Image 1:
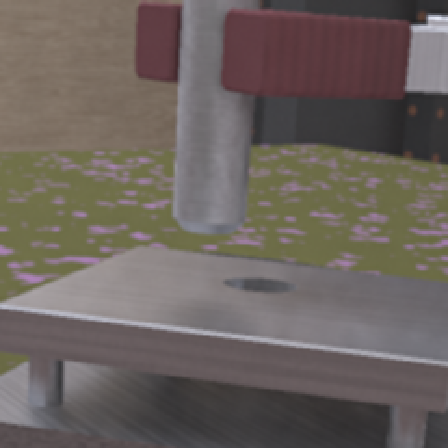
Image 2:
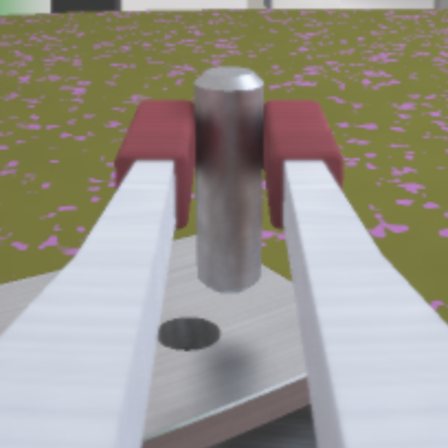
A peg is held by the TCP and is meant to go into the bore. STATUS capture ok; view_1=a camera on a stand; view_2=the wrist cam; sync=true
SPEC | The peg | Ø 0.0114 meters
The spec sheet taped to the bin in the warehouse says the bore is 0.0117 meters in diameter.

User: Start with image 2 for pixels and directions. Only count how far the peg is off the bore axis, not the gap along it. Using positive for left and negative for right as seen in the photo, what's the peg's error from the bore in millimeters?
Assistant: -7.5 mm
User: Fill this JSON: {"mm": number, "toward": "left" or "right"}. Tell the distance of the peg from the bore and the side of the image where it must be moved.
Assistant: {"mm": 7.5, "toward": "left"}
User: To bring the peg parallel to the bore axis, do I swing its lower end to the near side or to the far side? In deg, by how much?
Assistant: 0°
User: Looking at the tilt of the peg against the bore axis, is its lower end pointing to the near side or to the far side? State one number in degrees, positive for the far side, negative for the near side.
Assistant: 0
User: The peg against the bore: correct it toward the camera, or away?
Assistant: toward the camera
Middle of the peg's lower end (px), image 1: (208, 230)
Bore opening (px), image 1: (260, 284)
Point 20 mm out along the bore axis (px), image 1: (269, 153)
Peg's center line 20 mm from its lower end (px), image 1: (216, 96)
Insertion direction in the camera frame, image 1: [-0.07, 0.94, 0.33]
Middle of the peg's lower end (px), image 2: (229, 283)
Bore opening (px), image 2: (187, 333)
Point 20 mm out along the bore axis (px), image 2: (185, 231)
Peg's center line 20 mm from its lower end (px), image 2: (229, 178)
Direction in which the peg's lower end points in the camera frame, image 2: [0.00, 0.96, 0.28]
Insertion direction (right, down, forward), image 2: [0.00, 0.96, 0.28]
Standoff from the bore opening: 7.5 mm
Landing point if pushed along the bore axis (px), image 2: (229, 319)
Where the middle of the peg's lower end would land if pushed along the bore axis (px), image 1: (206, 278)
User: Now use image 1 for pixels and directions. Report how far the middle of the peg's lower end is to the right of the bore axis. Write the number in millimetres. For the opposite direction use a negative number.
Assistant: -8.5
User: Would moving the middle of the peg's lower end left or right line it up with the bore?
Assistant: Right
